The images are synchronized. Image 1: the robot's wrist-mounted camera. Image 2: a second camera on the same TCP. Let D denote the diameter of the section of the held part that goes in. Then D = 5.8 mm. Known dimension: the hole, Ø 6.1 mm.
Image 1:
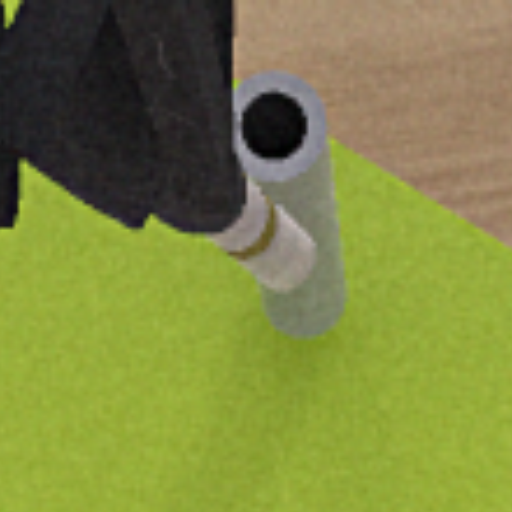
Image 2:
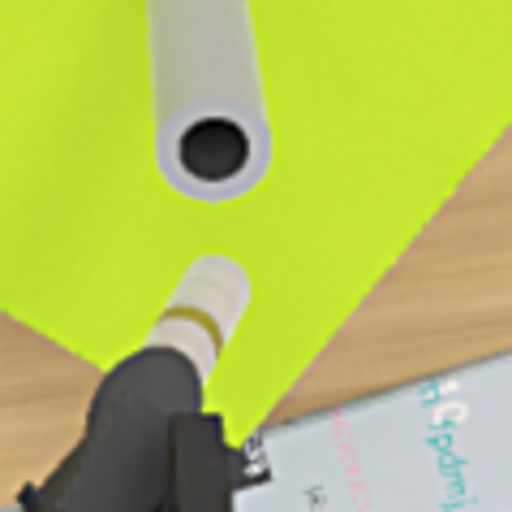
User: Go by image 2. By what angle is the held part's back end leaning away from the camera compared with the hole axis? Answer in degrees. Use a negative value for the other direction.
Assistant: -3

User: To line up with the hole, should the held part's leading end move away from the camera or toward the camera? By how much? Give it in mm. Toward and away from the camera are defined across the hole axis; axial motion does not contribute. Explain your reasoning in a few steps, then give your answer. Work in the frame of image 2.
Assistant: Image 2: tip at (219, 283), hole at (214, 149)
Image 1: tip at (288, 260), hole at (273, 126)
Let g be the gap along the axis, d the offset away from image 2's camera, and s the offset to the right in image 2
s ≈ -0.8 mm
In image 2 it looks 11.3 mm out along the axis: 0.46 g + 0.89 d = 11.3
In image 1 it looks -10.9 mm out along the axis: 0.39 g - 0.92 d = -10.9
Solving: g = 0.9 mm, d = 12.2 mm
Final answer: 12.2 mm toward

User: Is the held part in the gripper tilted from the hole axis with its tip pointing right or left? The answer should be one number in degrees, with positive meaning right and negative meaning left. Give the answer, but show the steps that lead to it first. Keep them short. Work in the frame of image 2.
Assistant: Tip at (219, 283)
30 mm back along its center line: (109, 476)
If it were straight, that would be at (242, 494)
The difference has a component of 130.4 px left
At about 13.56 px/mm, that's 130.4 / 13.56 = 9.6 mm
Its back end leans asin(9.6 / 30) = 19° that way, so its tip points right
Final answer: +19

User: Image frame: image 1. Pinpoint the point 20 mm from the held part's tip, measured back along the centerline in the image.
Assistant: (192, 178)

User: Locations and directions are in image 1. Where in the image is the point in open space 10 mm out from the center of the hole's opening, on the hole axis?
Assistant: (264, 76)

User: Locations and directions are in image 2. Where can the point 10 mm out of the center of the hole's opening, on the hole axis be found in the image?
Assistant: (220, 207)

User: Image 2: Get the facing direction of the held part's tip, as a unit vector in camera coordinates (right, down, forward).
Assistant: [0.32, -0.36, 0.87]

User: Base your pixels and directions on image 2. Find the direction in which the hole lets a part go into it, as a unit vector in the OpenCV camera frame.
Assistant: [0.00, -0.40, 0.92]

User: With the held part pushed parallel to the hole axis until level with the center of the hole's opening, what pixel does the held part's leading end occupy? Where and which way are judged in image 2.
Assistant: (218, 277)

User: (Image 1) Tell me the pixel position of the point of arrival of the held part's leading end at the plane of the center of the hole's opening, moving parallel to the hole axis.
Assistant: (288, 264)

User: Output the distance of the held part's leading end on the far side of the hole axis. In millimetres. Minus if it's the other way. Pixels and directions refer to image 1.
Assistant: -12.2

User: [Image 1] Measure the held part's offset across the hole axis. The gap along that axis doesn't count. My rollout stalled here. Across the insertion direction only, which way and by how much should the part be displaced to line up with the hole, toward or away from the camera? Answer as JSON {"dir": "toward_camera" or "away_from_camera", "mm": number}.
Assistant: {"dir": "away_from_camera", "mm": 12.2}
